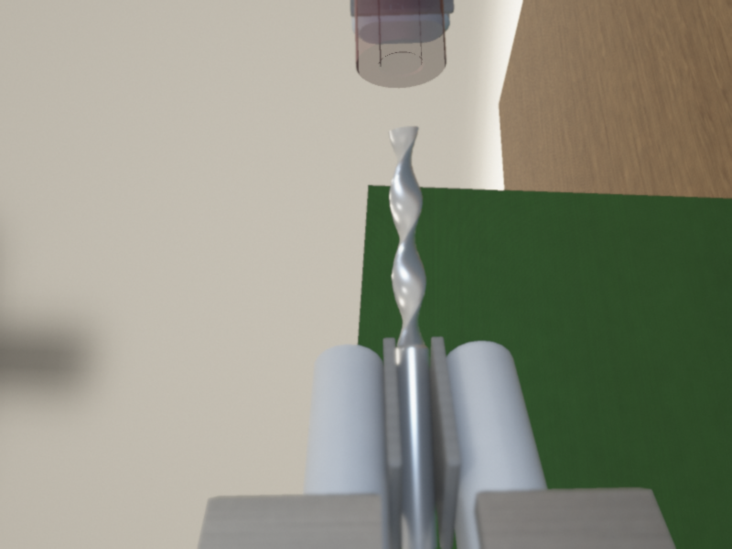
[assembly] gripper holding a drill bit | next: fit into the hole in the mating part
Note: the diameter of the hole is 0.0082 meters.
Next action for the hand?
It's lined up and straight, so guide it straight in.
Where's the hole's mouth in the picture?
(401, 65)
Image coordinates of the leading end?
(403, 130)
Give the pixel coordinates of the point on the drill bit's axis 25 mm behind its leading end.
(408, 258)
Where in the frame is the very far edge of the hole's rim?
(401, 76)
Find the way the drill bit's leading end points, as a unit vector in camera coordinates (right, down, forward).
[-0.02, -0.98, 0.21]
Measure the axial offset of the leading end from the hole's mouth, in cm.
1.4
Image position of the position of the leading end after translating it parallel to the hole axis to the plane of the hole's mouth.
(401, 65)
